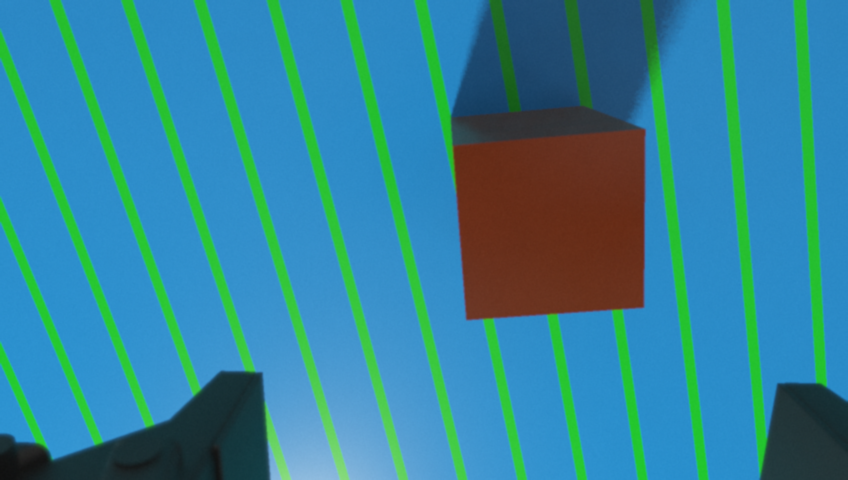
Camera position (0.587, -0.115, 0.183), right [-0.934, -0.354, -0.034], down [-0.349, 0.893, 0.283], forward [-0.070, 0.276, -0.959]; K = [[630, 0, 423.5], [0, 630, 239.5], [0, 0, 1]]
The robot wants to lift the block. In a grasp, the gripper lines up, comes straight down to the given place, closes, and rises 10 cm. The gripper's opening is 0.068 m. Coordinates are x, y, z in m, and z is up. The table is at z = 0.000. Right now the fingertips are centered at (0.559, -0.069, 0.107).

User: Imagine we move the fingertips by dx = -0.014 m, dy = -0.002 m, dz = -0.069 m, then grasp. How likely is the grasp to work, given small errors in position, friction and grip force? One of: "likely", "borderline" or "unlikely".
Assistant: likely

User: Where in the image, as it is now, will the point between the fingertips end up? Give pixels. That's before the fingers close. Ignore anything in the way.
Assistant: (540, 292)
